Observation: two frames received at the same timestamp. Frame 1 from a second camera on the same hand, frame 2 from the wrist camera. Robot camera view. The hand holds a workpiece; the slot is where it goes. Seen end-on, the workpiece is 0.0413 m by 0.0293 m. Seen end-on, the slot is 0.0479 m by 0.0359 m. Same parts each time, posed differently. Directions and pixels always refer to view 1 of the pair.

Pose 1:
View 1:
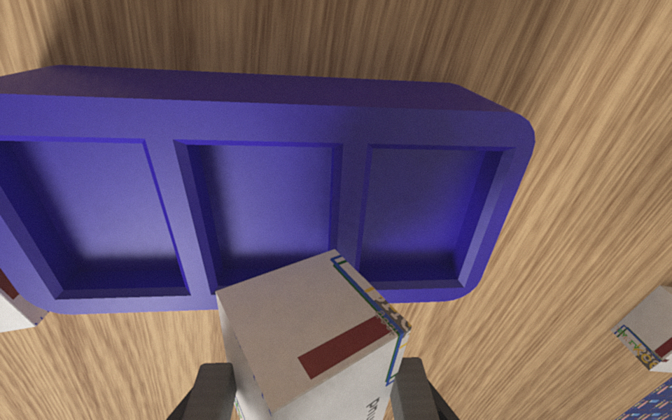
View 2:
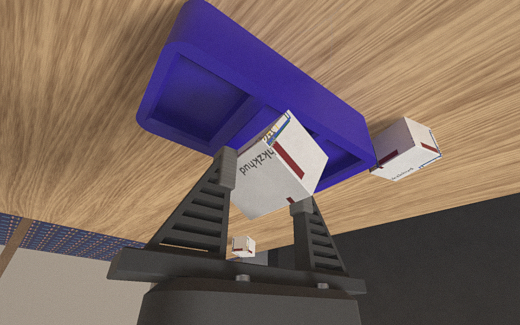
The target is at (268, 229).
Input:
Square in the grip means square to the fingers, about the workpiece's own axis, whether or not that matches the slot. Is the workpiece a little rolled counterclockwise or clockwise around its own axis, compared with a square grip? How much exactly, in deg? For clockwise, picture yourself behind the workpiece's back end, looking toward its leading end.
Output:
3° clockwise
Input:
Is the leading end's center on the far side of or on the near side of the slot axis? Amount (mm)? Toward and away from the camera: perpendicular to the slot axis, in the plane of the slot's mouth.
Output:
16.8 mm to the far side
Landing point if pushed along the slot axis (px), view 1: (286, 274)
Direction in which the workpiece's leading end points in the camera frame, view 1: [-0.57, -0.47, 0.67]

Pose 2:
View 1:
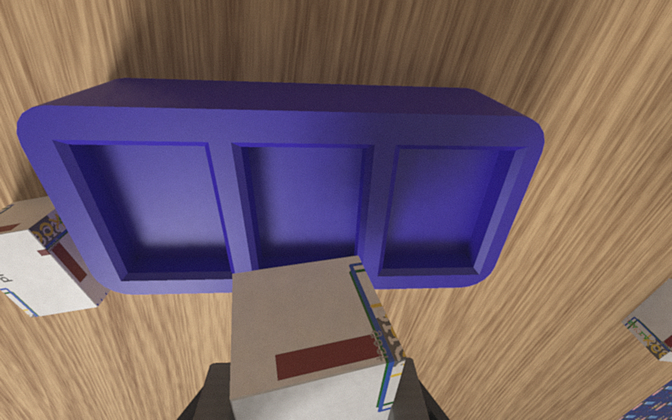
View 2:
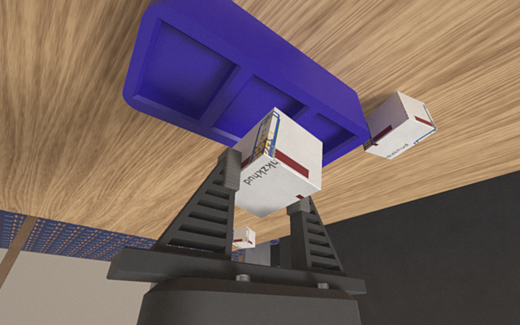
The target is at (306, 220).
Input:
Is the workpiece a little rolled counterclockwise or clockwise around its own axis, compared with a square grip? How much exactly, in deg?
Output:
0°
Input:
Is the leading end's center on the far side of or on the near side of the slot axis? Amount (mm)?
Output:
13.2 mm to the far side
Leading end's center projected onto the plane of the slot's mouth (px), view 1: (304, 251)
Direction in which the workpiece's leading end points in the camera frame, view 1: [-0.27, -0.53, 0.80]

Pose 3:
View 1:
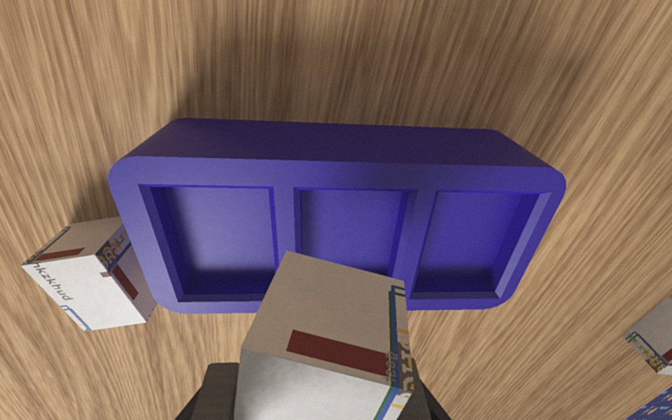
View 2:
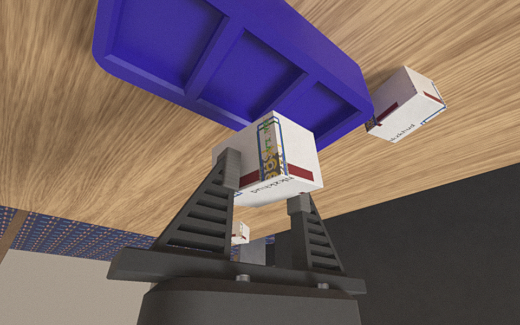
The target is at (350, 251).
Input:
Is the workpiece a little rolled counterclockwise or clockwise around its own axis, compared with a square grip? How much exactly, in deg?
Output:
10° clockwise
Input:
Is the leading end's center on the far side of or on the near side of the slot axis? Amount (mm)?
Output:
1.7 mm to the near side
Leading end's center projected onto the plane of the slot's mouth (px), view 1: (325, 249)
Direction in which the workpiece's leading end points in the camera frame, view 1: [0.11, -0.46, 0.88]

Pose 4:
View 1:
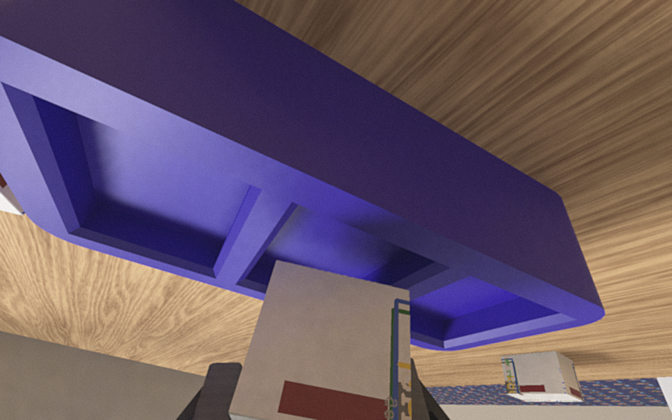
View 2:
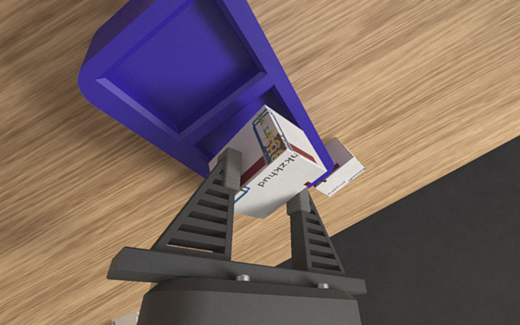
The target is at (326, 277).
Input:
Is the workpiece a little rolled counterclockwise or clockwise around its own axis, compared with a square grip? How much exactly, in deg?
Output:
9° clockwise
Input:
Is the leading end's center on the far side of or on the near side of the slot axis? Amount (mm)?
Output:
2.3 mm to the far side
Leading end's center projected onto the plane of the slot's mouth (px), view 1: (331, 281)
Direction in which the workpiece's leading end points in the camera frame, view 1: [0.12, -0.74, 0.66]

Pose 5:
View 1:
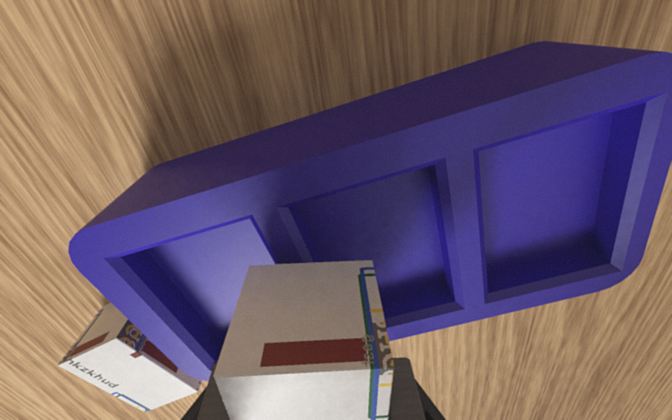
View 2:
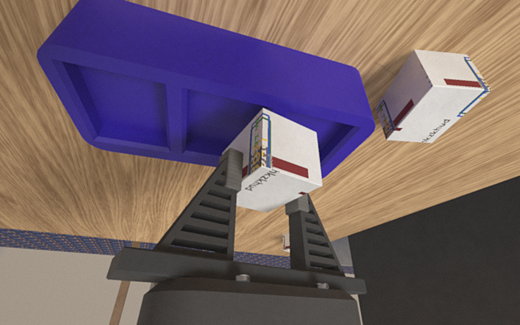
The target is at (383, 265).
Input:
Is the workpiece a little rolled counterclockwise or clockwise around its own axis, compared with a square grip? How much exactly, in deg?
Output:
4° counterclockwise
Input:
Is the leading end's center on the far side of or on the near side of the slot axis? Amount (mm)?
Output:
12.0 mm to the far side
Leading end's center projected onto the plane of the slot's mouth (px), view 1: (316, 303)
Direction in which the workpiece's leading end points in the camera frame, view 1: [-0.05, -0.50, 0.86]
